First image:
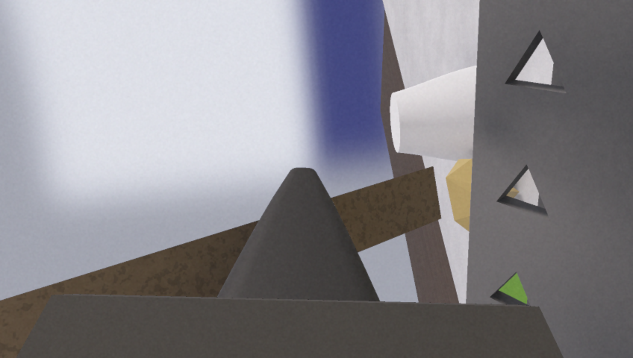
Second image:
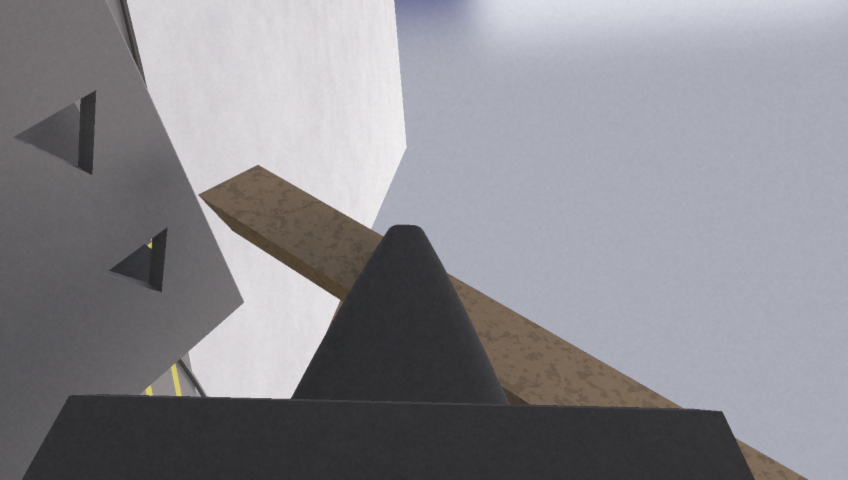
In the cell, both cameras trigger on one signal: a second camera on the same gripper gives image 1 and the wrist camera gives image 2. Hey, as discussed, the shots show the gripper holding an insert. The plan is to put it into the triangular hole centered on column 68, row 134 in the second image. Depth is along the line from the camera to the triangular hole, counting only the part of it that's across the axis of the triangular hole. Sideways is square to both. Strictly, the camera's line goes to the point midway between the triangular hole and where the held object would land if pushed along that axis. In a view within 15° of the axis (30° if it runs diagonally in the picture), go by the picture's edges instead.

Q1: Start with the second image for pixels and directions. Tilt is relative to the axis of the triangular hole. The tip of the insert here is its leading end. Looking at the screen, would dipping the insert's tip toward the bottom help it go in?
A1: Yes
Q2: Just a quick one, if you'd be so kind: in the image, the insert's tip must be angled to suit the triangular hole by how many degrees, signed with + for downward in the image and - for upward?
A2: +2°
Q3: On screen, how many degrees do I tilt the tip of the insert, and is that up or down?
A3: 2°, down
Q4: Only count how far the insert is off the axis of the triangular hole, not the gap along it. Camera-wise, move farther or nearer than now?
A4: Nearer
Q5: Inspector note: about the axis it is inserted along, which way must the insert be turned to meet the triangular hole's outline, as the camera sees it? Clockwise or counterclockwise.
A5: counterclockwise
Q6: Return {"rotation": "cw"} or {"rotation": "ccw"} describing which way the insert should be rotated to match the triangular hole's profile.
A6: {"rotation": "ccw"}
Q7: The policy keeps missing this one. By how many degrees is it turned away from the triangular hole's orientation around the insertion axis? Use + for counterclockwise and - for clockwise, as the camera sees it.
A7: -13°
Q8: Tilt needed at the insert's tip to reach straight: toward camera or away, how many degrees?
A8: Away, 6°
